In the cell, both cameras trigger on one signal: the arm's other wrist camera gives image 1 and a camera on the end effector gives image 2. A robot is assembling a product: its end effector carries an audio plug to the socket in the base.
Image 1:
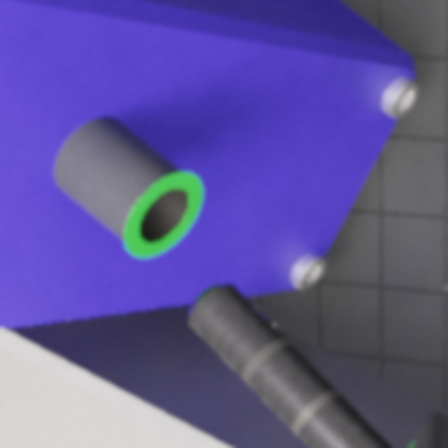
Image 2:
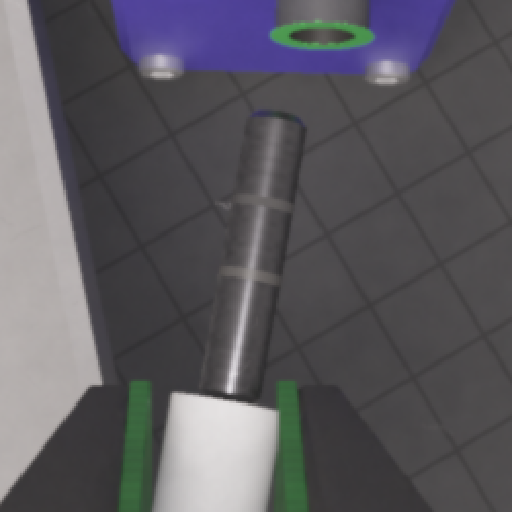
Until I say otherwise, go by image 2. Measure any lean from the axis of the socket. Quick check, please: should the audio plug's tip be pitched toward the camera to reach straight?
No

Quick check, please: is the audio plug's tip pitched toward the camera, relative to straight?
Yes

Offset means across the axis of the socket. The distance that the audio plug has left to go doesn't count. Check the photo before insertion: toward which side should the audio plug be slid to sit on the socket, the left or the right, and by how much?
The right, 4 mm

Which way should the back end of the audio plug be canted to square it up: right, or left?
It should be canted right.
